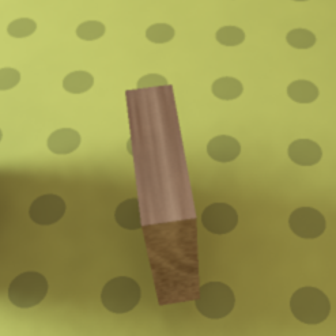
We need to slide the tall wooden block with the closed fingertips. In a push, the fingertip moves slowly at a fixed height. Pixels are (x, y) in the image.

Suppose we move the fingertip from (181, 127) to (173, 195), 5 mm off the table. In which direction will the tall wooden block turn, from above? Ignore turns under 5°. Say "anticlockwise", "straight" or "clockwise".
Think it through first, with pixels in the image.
In the image, it goes mostly down.
The center of mass is at (165, 202). Projected to the push's height, it's at (169, 237).
The push's line passes through the center of mass.
Pushing down, through the center of mass, slides it with almost no turn.
Answer: straight
